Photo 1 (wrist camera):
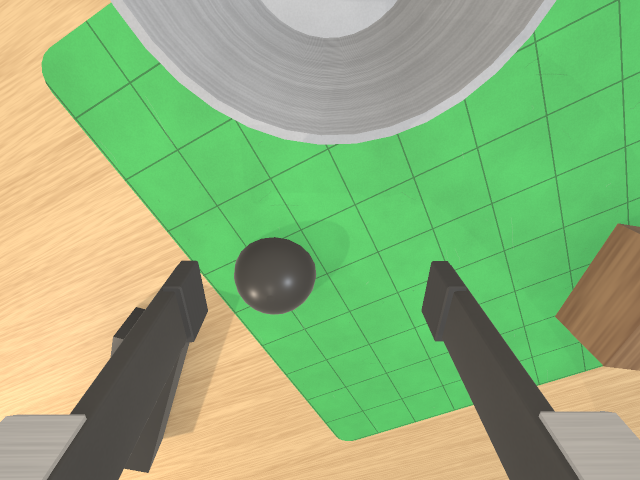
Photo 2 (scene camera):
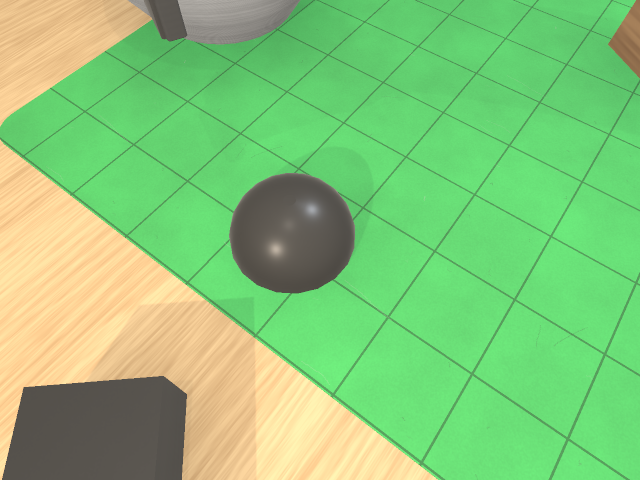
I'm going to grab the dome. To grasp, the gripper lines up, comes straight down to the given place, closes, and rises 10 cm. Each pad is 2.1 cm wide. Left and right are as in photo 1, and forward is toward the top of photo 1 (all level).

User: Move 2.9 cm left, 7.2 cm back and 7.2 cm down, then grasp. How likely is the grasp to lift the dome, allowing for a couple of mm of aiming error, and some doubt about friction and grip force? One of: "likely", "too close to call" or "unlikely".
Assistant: too close to call

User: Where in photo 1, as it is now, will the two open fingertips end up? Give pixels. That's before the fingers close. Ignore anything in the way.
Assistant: (213, 308) and (335, 308)

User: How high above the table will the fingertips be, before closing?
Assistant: 0.8 cm

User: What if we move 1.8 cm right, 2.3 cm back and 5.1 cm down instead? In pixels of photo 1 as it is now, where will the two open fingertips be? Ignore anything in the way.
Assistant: (271, 265) and (422, 265)

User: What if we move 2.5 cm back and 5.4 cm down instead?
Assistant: (241, 266) and (389, 266)

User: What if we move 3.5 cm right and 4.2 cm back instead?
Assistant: (298, 363) and (488, 362)

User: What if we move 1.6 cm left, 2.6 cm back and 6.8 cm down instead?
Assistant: (220, 254) and (359, 255)

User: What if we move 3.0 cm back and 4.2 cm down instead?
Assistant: (238, 285) and (393, 285)

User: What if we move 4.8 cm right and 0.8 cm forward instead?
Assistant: (330, 268) and (556, 268)

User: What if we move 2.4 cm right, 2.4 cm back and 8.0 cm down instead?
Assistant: (286, 242) and (417, 242)
